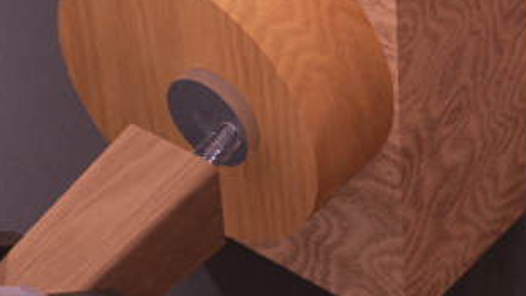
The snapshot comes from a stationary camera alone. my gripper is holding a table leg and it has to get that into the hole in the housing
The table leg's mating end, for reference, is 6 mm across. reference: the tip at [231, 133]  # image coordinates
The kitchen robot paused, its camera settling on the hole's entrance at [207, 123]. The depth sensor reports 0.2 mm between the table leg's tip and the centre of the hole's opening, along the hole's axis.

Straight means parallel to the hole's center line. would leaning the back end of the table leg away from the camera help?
yes

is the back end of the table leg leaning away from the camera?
no

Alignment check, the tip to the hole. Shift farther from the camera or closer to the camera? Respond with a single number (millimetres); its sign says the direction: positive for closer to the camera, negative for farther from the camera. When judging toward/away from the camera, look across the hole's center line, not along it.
-5

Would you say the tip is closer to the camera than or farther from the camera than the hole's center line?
Closer
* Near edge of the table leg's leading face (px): [238, 128]
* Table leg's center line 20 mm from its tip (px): [167, 194]
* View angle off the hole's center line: 58 deg
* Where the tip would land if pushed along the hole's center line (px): [232, 133]
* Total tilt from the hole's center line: 2 deg
